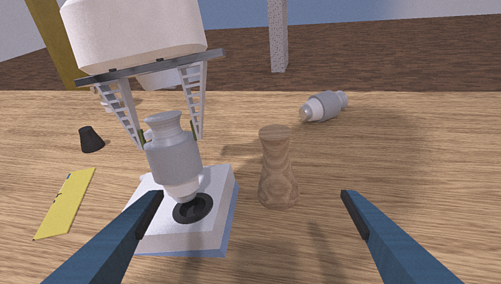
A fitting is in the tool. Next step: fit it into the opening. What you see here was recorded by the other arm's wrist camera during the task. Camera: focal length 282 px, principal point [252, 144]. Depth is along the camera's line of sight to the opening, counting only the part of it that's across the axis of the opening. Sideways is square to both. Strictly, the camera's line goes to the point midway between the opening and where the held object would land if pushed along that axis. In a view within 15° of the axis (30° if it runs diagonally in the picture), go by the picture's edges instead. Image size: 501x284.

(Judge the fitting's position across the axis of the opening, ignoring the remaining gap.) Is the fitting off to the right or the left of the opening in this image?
The left
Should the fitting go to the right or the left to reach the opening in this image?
The right
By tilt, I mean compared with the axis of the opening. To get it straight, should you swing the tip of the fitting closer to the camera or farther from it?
farther
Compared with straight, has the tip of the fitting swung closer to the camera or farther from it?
closer
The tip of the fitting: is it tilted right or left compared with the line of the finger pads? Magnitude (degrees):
left, 3°
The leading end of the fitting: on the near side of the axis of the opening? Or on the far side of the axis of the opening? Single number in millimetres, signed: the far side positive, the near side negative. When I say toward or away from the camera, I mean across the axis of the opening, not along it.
1
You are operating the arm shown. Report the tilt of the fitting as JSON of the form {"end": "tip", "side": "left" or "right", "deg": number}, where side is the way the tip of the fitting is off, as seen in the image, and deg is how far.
{"end": "tip", "side": "left", "deg": 7}
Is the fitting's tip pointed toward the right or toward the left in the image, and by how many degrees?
Toward the left, 7°
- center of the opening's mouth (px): [192, 206]
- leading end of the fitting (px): [185, 197]
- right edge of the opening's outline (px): [205, 200]
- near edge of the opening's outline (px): [196, 214]
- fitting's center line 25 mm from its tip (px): [178, 171]
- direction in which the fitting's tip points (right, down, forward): [0.15, 0.92, 0.37]
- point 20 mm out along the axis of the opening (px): [184, 189]
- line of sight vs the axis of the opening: 51°
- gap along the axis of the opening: 12 mm
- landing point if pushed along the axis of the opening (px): [190, 207]
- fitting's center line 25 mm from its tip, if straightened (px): [175, 174]
